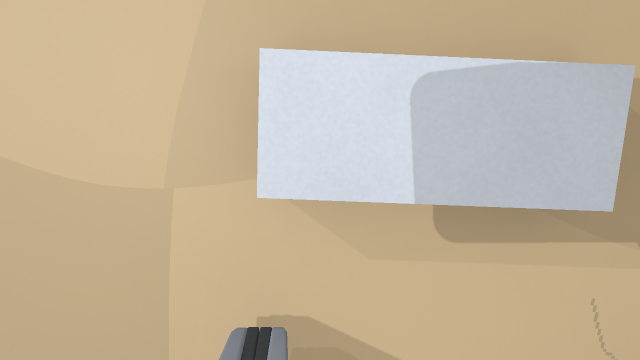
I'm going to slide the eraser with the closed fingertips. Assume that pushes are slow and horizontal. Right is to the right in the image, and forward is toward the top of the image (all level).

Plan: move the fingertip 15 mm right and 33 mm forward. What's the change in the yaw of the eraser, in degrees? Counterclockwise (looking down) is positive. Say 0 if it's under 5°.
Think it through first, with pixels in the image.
The push goes from [260, 335] to [344, 153].
In the image, it goes mostly up.
The center of mass is at [431, 130].
The push's line passes left of the center of mass.
Pushing up, left of the center of mass, turns it clockwise.
Answer: -13

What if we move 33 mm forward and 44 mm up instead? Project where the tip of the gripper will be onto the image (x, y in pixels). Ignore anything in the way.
[169, 213]
